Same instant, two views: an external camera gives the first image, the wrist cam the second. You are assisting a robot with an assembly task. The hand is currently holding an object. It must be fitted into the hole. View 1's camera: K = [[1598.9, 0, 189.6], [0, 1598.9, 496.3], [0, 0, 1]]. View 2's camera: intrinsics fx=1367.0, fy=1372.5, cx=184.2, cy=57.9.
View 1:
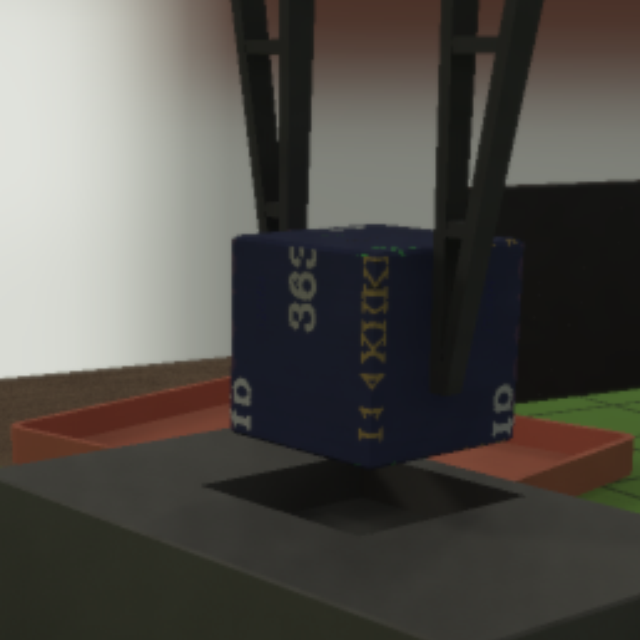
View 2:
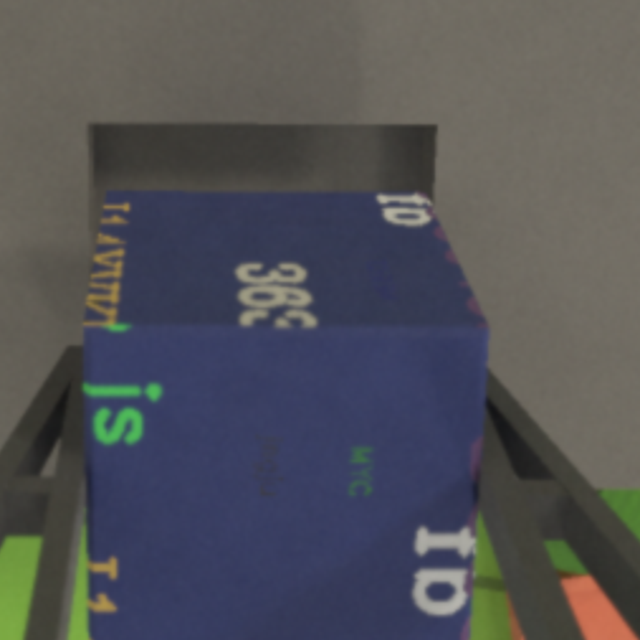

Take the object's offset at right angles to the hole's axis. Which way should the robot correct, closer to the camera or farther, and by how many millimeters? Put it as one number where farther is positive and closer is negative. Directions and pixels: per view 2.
-1.9 mm
